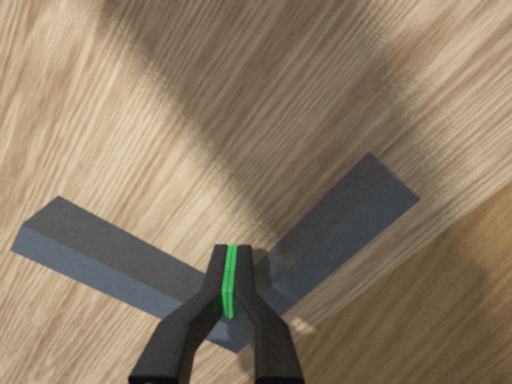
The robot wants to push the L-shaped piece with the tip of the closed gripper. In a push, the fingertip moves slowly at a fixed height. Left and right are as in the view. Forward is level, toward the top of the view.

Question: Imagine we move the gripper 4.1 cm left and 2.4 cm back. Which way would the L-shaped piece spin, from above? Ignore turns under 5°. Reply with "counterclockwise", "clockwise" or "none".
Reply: none
